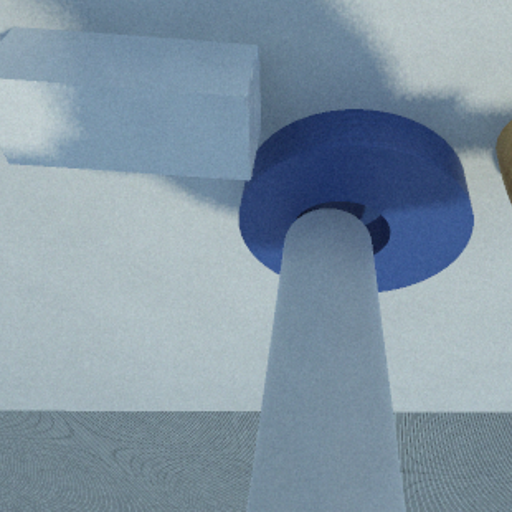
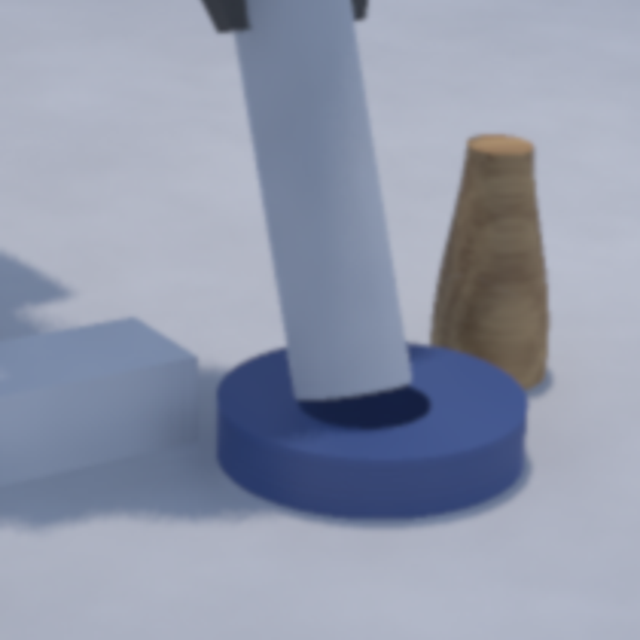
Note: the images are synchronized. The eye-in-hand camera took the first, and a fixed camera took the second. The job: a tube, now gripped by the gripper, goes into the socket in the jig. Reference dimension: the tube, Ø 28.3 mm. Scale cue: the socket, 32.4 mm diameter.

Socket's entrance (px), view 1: (340, 233)
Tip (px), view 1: (328, 246)
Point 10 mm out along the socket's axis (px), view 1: (340, 259)
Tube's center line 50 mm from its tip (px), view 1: (327, 370)
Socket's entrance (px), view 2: (365, 402)
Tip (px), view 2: (353, 388)
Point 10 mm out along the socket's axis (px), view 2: (366, 365)
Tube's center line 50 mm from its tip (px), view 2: (320, 186)
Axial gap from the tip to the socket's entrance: 0.0050 m
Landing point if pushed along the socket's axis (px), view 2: (353, 407)
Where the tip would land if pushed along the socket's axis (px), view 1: (328, 234)
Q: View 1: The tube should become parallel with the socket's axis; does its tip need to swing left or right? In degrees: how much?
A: Right, 1.4 degrees
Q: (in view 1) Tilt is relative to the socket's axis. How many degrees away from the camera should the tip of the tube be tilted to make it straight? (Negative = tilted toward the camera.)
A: -19.9°
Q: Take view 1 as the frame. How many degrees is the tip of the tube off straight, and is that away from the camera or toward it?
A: 19.9°, away from the camera
